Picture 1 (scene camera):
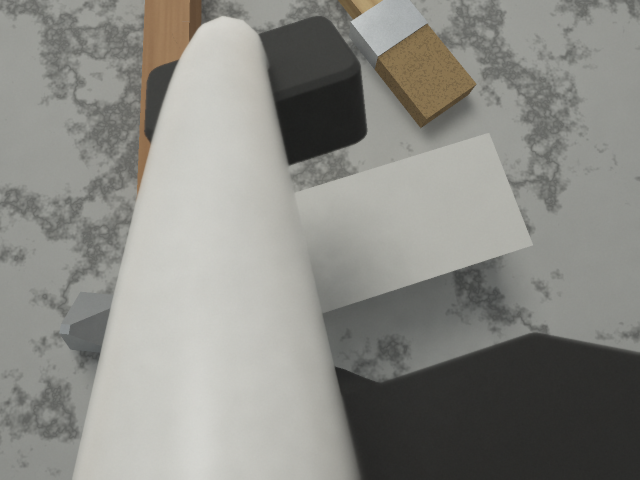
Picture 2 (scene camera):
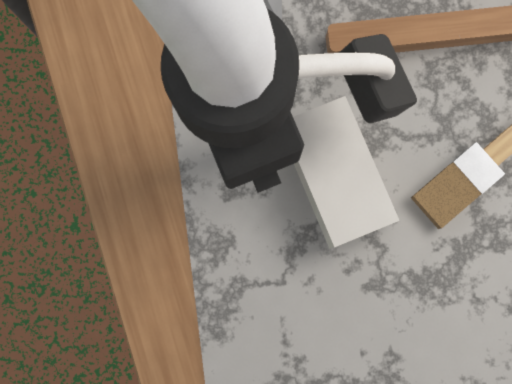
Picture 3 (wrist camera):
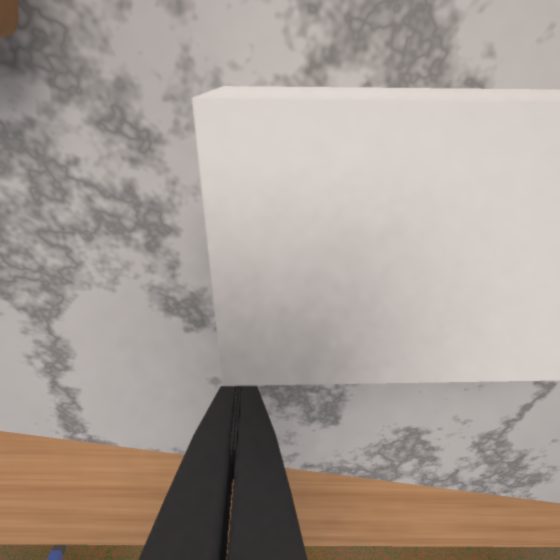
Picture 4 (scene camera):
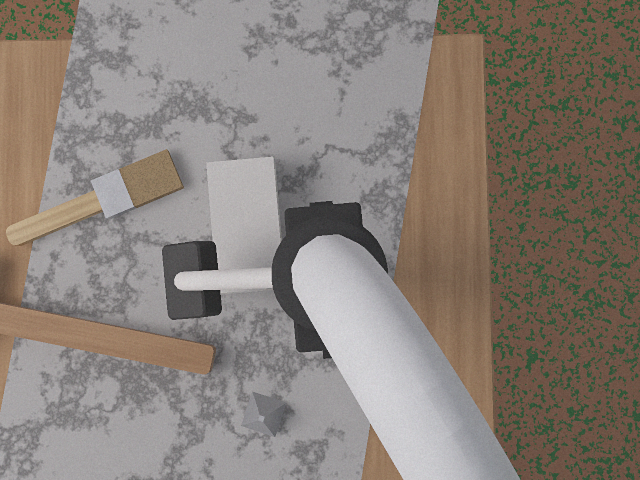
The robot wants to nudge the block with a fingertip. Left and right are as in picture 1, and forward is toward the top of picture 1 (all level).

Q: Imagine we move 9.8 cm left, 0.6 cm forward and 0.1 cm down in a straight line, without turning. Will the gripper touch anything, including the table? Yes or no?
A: No
